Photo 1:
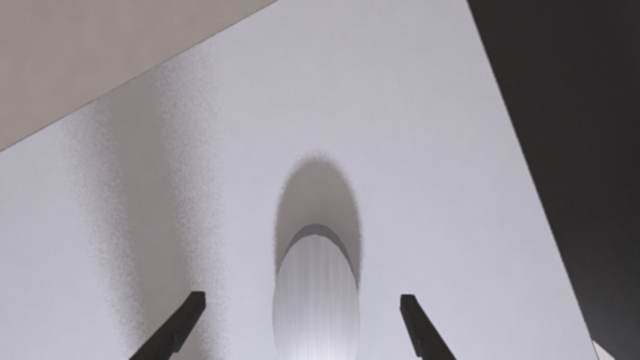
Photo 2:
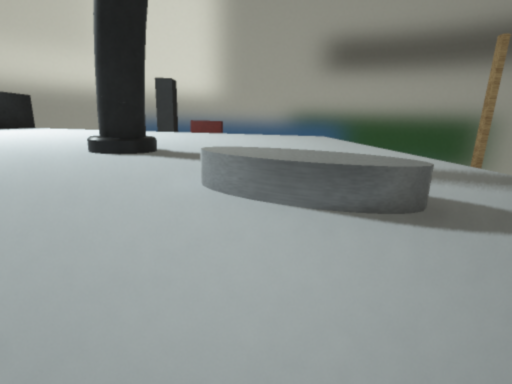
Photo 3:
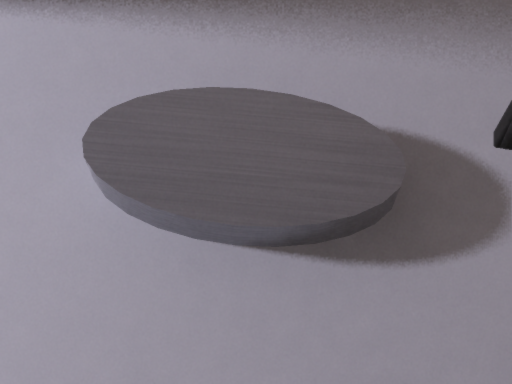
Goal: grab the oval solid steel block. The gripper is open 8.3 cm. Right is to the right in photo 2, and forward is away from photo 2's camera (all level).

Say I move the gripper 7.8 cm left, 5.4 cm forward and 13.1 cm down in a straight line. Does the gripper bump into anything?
Yes.
